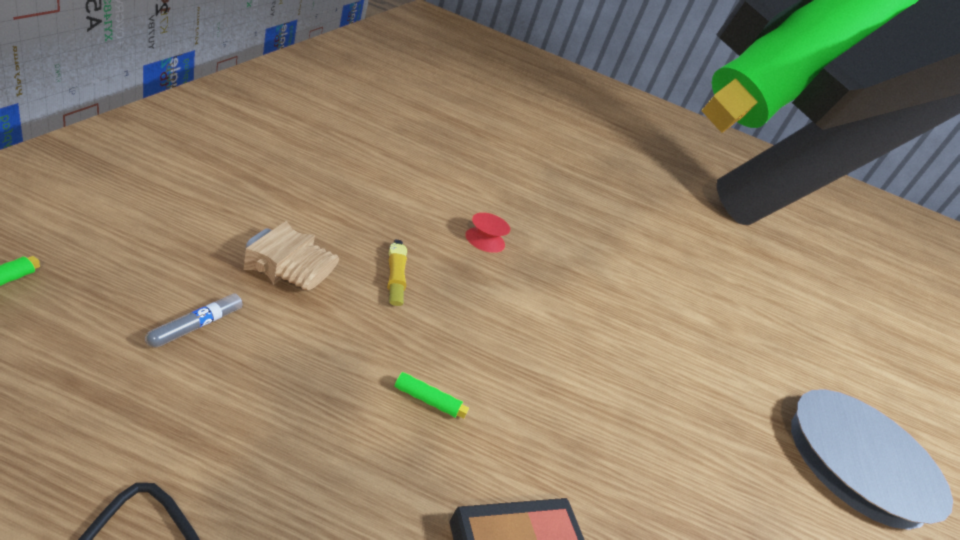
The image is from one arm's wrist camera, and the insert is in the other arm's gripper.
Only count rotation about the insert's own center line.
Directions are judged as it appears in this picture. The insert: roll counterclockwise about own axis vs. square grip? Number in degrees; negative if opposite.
-7
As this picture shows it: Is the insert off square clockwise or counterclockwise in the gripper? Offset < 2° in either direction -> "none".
clockwise
